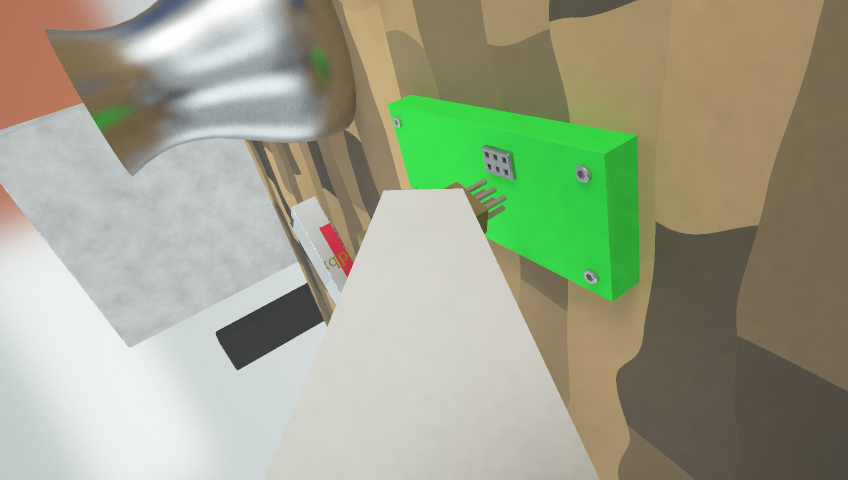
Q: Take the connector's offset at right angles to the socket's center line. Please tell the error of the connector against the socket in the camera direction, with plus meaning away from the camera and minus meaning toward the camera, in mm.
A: -9.8 mm

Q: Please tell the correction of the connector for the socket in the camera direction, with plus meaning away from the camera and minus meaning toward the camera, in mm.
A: +9.8 mm

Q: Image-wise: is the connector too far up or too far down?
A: Too far down

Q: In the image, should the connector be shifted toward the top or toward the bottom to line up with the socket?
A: Toward the top

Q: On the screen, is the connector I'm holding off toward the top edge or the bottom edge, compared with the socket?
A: bottom

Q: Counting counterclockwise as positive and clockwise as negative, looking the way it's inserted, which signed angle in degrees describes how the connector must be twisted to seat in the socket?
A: 22°
